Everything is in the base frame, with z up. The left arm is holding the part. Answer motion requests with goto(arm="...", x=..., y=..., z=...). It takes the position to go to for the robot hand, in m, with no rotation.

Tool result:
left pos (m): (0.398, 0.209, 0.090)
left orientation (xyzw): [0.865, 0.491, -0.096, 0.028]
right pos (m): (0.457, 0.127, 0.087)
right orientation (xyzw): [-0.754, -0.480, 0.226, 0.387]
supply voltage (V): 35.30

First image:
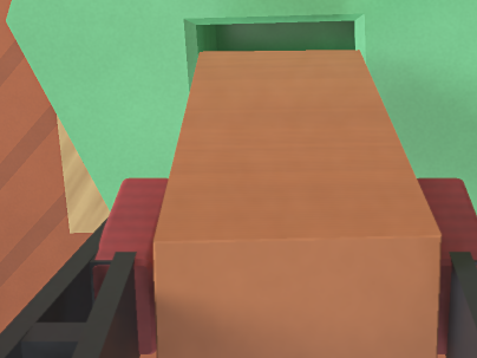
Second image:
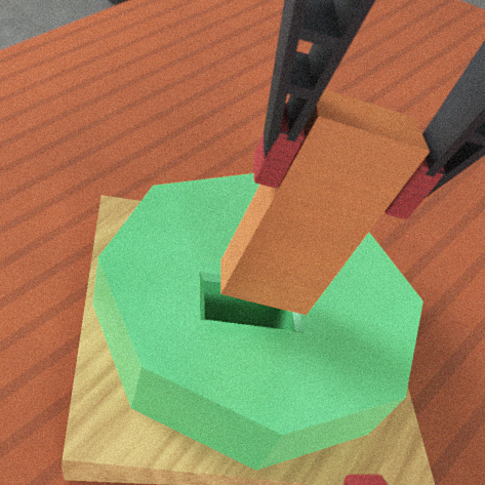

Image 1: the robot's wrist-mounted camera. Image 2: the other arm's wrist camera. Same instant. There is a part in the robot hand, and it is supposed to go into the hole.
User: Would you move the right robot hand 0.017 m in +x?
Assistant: goto(arm="right", x=0.474, y=0.127, z=0.087)
